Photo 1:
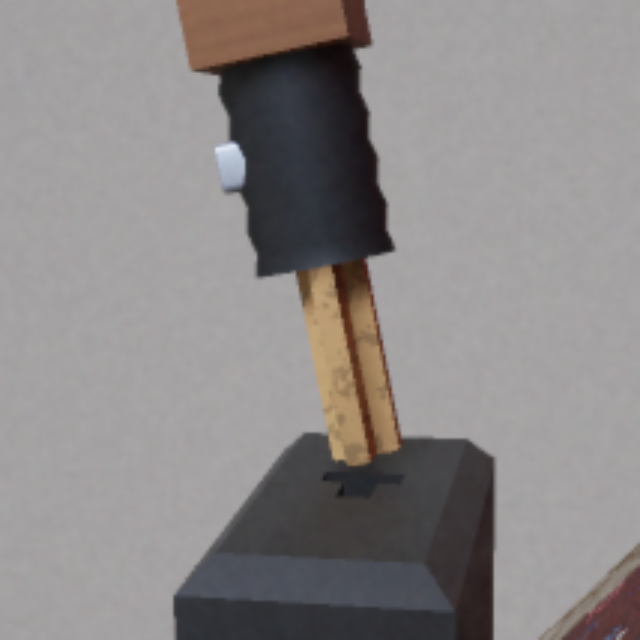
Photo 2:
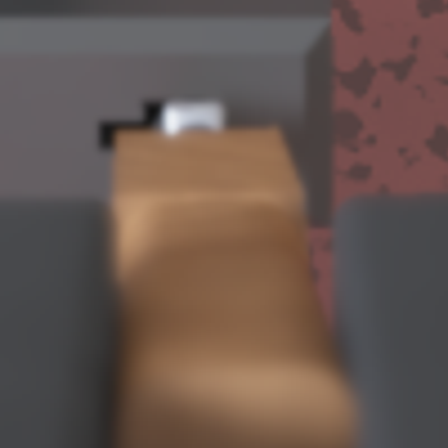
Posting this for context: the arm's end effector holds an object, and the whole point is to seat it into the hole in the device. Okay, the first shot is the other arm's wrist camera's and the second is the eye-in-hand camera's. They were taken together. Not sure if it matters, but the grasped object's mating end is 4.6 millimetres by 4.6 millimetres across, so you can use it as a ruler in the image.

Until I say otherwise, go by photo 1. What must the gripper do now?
Swing the object's rear end 11.0 deg right and 6.5 deg to the near side, pivoting on its tip. Shift the object 3.5 mm to the near side. Then slide it straight in.
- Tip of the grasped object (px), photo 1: (364, 457)
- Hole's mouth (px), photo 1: (359, 485)
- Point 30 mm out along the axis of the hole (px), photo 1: (357, 1)
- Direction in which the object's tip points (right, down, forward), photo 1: [0.19, 0.98, 0.10]
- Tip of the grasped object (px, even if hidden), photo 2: (186, 136)
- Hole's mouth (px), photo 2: (136, 135)
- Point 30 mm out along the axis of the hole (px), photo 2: (97, 337)
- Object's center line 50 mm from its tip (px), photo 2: (214, 326)
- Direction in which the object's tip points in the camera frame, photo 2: [-0.05, 0.00, 1.00]
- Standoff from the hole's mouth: 0.8 mm
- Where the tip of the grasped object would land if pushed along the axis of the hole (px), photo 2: (186, 132)
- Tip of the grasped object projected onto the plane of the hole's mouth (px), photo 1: (364, 469)
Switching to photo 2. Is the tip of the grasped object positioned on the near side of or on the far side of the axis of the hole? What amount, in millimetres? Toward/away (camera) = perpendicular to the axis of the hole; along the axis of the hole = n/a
Near side, 0.8 mm
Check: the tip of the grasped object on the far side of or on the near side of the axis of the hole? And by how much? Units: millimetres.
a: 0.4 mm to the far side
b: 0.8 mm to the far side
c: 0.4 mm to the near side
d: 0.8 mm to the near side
d
